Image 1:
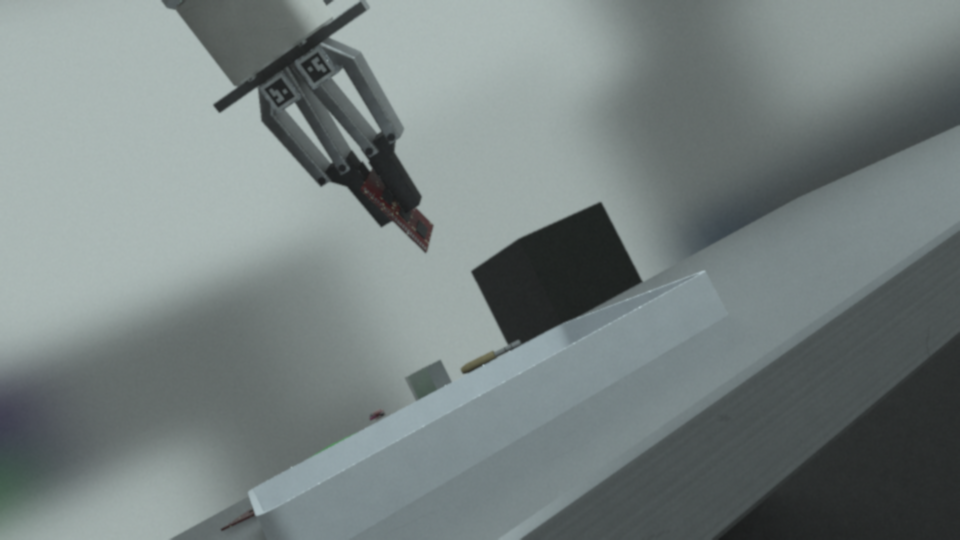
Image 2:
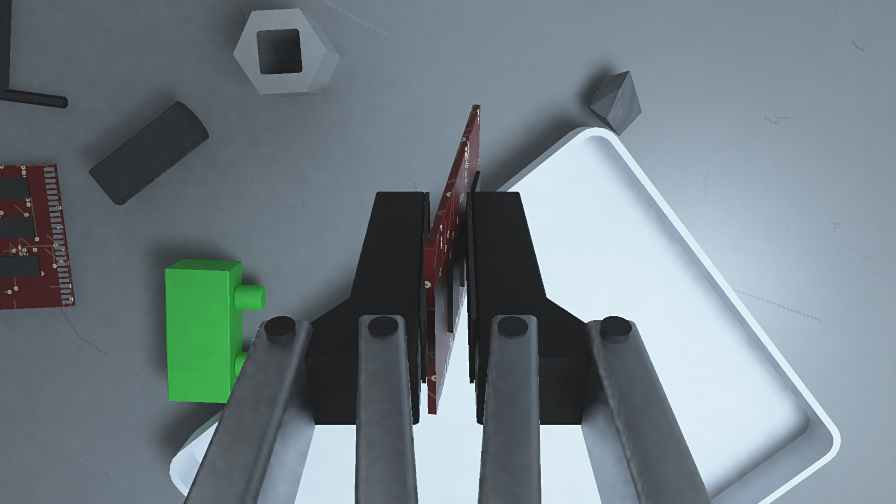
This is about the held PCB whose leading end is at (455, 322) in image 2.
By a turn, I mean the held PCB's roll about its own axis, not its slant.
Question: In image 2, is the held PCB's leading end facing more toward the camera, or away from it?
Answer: away
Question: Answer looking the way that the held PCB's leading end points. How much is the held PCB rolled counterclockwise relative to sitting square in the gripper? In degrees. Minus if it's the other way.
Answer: -10
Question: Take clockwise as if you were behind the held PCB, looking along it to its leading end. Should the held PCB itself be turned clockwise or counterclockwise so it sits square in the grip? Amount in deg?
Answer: 10° counterclockwise
